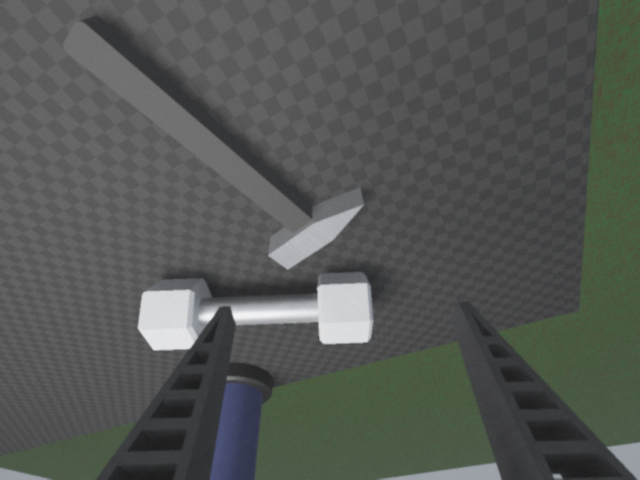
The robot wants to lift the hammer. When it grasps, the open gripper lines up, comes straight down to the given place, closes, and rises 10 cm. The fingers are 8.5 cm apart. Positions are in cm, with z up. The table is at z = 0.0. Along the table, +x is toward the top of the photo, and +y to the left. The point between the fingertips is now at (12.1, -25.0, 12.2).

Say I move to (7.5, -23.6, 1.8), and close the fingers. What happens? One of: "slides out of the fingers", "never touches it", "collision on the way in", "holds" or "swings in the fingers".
holds

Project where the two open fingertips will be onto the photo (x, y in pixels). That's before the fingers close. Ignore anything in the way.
(249, 230) and (369, 228)

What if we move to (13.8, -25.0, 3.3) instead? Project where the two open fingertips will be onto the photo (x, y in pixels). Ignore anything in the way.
(256, 160) and (410, 158)

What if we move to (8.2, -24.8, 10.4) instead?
(248, 331) and (417, 327)

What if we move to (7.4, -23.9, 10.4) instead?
(233, 340) and (396, 336)

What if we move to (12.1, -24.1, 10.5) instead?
(219, 281) and (420, 277)
